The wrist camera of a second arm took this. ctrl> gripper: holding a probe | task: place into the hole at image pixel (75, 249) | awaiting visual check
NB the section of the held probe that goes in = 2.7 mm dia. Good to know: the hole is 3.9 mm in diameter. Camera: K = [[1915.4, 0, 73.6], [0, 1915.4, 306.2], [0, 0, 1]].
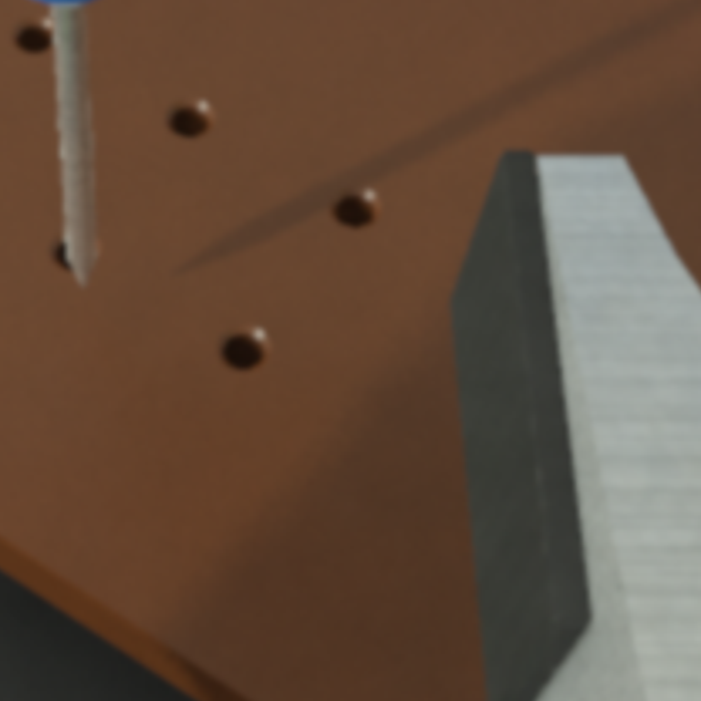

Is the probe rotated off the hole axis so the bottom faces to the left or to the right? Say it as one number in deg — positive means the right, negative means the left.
-1
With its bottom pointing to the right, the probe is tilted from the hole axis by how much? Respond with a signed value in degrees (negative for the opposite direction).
-1
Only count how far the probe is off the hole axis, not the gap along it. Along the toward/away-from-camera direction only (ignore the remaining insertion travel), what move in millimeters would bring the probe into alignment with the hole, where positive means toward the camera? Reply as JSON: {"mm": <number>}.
{"mm": -7.4}
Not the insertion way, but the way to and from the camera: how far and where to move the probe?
7.4 mm farther from the camera
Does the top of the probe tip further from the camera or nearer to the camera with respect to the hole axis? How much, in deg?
further, 9°
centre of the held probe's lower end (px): (83, 286)
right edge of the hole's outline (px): (95, 248)
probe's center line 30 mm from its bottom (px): (71, 37)
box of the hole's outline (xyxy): [55, 233, 95, 266]
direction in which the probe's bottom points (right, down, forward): [0.04, 0.67, 0.74]
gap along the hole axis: 4.7 mm
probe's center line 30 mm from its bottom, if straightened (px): (68, 81)
